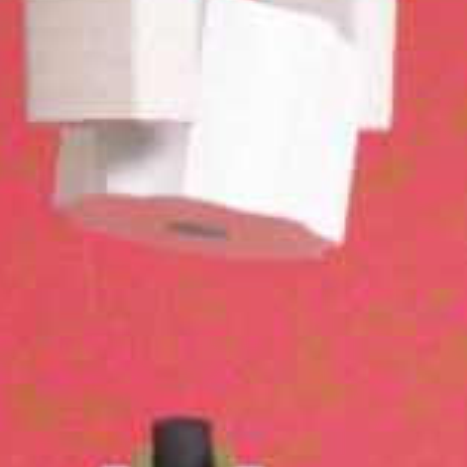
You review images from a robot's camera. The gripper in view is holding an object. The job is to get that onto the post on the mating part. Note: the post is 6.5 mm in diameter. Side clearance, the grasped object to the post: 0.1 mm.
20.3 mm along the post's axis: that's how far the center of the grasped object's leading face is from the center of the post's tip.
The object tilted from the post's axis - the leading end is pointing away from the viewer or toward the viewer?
toward
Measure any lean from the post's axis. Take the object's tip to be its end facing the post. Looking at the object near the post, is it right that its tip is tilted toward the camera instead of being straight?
Yes
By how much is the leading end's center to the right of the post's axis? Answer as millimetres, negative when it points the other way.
1.5
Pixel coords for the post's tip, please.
(182, 422)
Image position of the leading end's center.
(196, 230)
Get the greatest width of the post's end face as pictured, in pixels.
60 px
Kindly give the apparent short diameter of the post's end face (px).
12 px
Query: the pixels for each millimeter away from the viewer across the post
1.9
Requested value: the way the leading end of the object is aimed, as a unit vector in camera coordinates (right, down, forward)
[-0.13, 0.99, 0.04]
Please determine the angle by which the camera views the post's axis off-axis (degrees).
78 deg
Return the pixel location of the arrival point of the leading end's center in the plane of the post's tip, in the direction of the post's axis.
(196, 423)
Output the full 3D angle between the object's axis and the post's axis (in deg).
16 deg
